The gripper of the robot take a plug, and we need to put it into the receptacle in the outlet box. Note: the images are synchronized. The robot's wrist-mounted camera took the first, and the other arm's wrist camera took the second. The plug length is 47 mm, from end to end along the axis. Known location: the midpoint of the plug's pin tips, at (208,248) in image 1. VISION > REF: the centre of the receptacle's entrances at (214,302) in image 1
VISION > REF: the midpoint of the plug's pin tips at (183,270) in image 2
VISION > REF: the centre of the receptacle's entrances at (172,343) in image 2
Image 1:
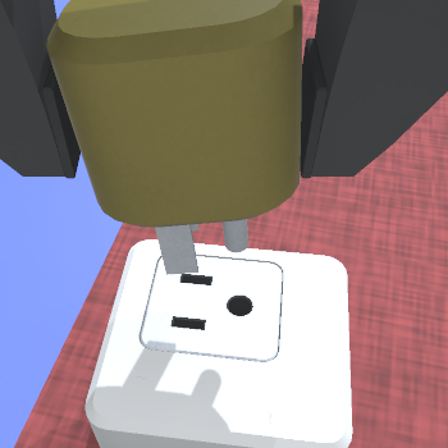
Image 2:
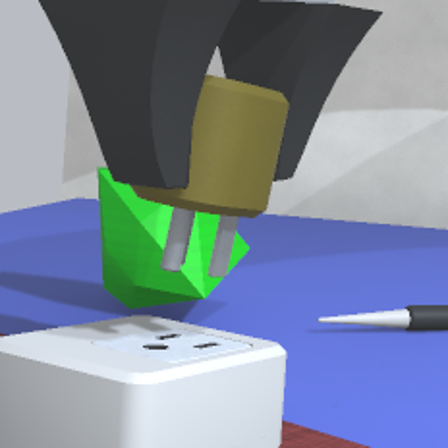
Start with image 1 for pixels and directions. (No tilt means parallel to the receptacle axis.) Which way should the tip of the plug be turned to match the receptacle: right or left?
Left

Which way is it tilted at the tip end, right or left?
right

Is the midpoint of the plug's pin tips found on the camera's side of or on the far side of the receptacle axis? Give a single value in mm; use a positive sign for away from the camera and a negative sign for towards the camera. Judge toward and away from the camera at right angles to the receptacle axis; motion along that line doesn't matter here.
1

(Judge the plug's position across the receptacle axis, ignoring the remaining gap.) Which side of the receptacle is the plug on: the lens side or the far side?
the far side

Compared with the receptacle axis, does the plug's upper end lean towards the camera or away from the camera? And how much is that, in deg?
Away, 6°

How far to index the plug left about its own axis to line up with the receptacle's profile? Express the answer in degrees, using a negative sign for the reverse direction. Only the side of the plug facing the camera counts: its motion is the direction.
7

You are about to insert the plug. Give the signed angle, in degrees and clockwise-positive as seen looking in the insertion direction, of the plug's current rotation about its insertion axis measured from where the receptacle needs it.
-7°
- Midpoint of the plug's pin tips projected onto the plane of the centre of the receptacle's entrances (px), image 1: (208,300)
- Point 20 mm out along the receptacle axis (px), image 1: (215,244)
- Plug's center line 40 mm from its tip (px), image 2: (218,109)
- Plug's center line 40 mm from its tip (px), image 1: (178,52)
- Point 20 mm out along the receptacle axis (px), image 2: (178,261)
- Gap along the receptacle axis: 18 mm
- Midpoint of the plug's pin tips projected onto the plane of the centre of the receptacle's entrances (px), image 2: (178,343)
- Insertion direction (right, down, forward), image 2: [-0.07, 1.00, 0.01]
